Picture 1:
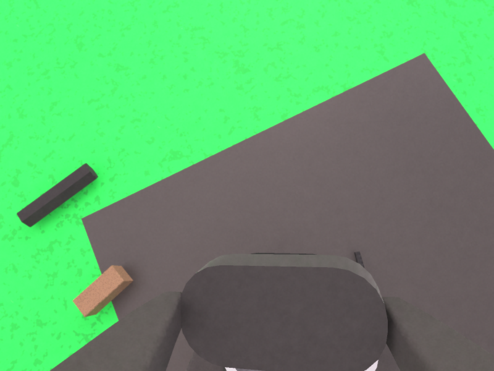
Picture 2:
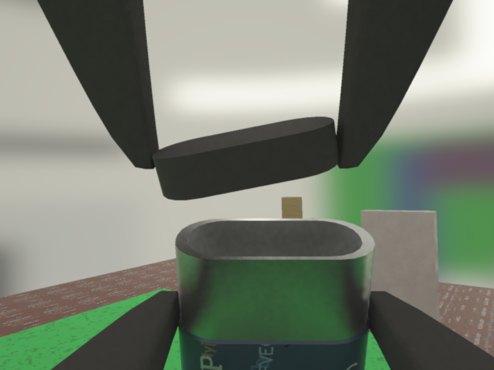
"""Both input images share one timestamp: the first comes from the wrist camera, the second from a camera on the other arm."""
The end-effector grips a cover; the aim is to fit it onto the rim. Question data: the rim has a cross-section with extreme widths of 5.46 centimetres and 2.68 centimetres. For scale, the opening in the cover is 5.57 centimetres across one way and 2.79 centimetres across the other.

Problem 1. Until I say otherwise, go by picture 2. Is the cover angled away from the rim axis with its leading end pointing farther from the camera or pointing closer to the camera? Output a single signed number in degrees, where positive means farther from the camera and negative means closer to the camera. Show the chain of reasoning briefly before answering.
If it were straight, the cover would be seen about 75° from end-on
It's seen about 75° from end-on
Its rear end leans 75 - 75 = 0°
So: 0
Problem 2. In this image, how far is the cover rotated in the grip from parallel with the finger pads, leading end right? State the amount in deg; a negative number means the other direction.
11
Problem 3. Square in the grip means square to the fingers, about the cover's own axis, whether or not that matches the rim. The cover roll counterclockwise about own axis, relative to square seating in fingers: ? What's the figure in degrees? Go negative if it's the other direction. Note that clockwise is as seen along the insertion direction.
3
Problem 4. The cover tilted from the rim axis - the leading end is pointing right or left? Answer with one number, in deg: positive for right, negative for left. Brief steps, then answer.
Leading end at (250, 175)
10 mm back along its center line: (244, 145)
If it were straight, that would be at (250, 145)
The difference has a component of 5.7 px left
At about 3.11 px/mm, that's 5.7 / 3.11 = 1.8 mm
Its rear end leans asin(1.8 / 10) = 10° that way, so its leading end points right
So: 10
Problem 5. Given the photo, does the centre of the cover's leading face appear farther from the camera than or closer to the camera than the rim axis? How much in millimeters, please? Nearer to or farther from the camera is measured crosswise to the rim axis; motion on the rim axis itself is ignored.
Farther, 21.8 mm
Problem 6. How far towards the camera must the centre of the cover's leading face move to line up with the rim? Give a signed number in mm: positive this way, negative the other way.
21.8
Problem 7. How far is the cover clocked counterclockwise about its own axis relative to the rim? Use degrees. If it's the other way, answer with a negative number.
3
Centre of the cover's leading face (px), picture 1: (282, 301)
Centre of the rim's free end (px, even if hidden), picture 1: (299, 350)
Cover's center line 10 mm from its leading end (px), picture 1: (278, 314)
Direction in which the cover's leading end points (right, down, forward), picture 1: [0.22, -0.07, 0.97]
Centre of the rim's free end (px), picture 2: (273, 236)
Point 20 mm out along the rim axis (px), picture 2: (274, 167)
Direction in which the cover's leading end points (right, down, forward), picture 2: [0.19, 0.94, 0.29]
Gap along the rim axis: 11.9 mm
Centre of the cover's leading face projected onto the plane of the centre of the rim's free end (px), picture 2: (250, 208)
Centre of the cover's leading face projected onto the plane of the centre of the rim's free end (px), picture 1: (280, 288)
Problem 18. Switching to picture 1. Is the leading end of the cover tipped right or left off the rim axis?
Right
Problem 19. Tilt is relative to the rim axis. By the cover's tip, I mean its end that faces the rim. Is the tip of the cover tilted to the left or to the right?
The tip is tilted to the right.
